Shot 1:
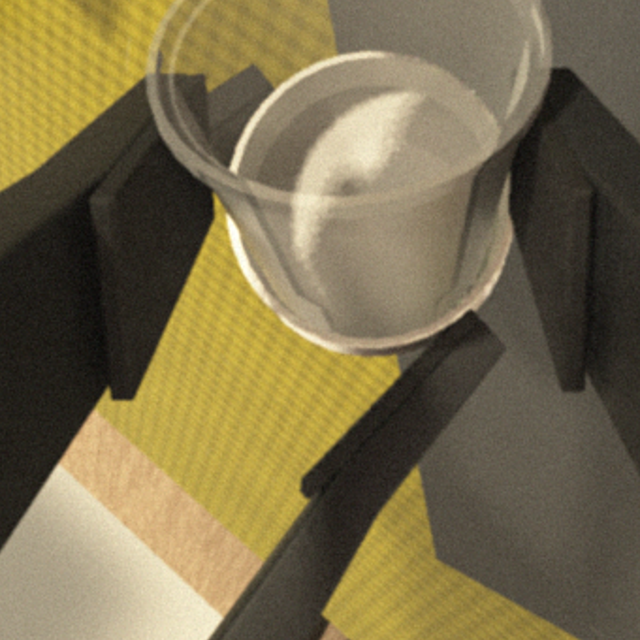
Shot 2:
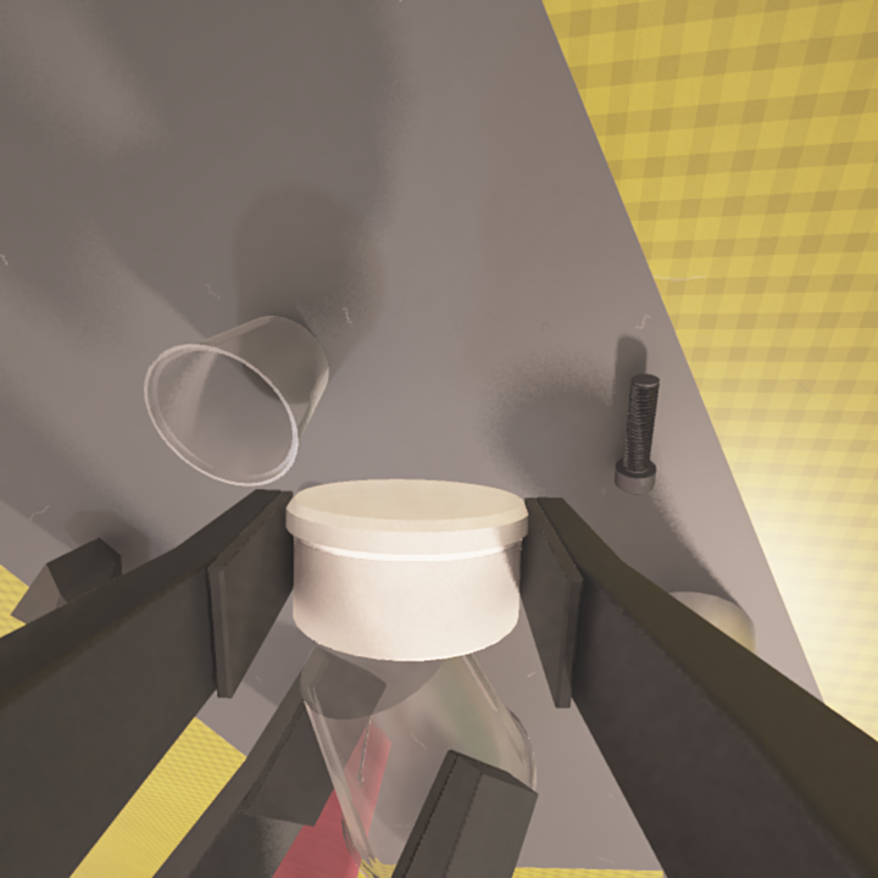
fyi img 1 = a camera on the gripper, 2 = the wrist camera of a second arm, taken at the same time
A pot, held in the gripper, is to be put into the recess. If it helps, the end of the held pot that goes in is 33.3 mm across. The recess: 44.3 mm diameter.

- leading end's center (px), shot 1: (374, 228)
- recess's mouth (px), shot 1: (372, 187)
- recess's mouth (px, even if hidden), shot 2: (406, 606)
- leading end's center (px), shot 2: (376, 648)
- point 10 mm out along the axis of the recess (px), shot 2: (405, 651)
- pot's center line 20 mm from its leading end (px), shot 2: (409, 717)
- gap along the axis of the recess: 7.2 mm
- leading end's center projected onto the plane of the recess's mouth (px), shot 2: (377, 614)
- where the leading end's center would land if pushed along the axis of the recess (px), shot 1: (375, 234)
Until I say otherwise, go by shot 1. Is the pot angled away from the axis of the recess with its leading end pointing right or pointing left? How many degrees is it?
2.5 degrees right
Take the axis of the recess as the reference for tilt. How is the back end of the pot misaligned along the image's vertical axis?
Tilted up
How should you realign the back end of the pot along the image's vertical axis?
Tilt it down
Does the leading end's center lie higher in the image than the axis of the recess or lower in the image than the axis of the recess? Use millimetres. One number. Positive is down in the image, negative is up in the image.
7.2
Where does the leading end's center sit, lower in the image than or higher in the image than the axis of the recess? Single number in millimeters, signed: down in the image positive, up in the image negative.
7.2
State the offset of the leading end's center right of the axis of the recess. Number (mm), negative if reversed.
0.7
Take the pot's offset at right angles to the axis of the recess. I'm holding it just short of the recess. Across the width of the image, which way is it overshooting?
To the right.
